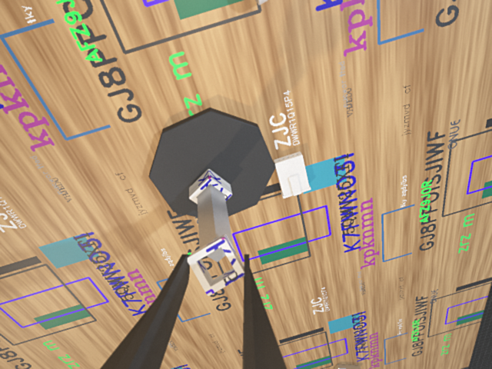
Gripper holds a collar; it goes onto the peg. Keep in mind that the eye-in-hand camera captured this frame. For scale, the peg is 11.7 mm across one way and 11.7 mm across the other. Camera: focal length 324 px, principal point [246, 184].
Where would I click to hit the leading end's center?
[218, 261]
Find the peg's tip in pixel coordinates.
[216, 250]
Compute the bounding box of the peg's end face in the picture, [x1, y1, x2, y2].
[199, 237, 233, 262]
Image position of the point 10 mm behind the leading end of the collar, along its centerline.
[216, 266]
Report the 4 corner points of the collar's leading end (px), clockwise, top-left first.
[190, 253], [225, 233], [245, 268], [210, 288]
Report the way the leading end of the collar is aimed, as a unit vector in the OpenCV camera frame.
[0.00, 0.00, 1.00]
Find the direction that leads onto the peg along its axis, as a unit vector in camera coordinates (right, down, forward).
[-0.15, -0.53, 0.83]
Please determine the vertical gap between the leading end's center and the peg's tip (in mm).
7.2 mm
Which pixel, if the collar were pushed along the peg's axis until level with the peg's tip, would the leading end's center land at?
[216, 250]
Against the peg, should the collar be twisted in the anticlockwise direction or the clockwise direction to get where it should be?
anticlockwise
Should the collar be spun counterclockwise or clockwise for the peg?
Counterclockwise
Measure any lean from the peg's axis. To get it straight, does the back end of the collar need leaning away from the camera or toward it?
Away from the camera
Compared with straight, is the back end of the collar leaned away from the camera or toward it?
Toward the camera
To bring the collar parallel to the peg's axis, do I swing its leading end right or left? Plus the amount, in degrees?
Left, 6 deg
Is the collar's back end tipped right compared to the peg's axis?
No
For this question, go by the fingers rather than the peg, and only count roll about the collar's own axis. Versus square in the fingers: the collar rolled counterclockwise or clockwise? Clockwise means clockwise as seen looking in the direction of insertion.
Counterclockwise
